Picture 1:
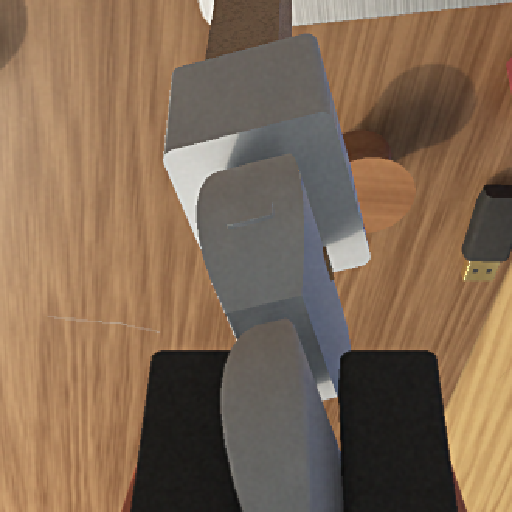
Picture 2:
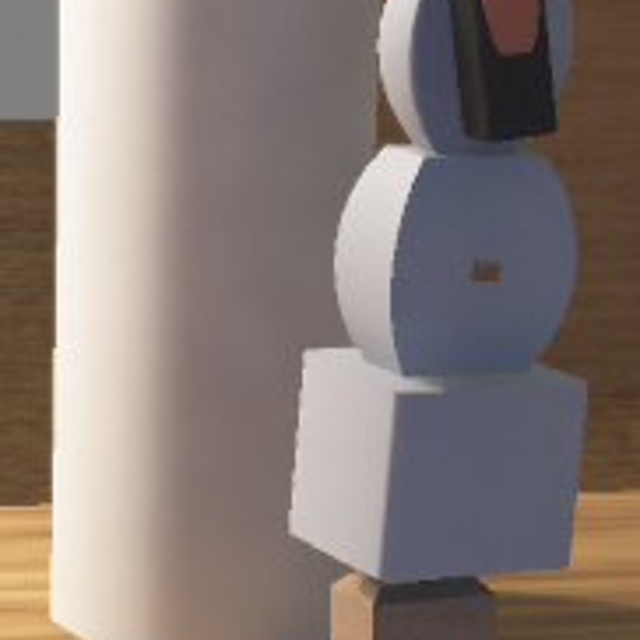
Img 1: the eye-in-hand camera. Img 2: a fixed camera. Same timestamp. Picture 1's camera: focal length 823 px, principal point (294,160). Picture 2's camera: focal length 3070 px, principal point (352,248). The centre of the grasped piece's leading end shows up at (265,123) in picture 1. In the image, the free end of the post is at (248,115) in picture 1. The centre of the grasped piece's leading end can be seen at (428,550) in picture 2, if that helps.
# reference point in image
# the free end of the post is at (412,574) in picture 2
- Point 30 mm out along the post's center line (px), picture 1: (239,231)
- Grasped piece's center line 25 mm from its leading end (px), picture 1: (272,212)
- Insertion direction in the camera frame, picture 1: [0.00, -0.63, 0.78]
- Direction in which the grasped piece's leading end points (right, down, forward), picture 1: [-0.07, -0.57, 0.82]
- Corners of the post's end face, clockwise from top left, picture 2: (350,572), (444,562), (475,576), (379,587)
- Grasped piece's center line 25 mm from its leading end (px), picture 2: (445,365)
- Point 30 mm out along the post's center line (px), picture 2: (412,351)
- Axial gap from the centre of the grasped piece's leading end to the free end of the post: 0.0039 m
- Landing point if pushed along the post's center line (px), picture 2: (428,579)
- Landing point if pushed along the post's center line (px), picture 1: (265,110)

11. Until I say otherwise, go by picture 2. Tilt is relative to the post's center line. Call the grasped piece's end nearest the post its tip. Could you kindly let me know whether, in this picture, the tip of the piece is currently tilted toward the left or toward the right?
The tip is tilted toward the left.

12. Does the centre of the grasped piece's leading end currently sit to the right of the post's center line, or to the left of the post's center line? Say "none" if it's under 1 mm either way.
Right

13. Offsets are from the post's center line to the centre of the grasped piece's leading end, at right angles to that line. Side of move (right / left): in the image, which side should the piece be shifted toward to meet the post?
Left

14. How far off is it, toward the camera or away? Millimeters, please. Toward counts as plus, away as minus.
+2.7 mm

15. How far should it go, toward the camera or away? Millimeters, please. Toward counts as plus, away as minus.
-2.7 mm

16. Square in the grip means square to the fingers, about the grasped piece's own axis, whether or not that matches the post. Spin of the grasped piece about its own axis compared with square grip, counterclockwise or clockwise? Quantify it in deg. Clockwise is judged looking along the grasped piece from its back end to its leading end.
Counterclockwise, 14°

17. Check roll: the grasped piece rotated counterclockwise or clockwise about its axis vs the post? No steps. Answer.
Counterclockwise

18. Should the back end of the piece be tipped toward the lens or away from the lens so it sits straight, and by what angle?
Away from the lens, 3°

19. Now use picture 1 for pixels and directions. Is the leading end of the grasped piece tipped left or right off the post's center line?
Left

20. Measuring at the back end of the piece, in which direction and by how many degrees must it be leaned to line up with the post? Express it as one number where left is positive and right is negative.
+4°

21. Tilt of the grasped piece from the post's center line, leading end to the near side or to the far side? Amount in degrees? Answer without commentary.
Far side, 4°
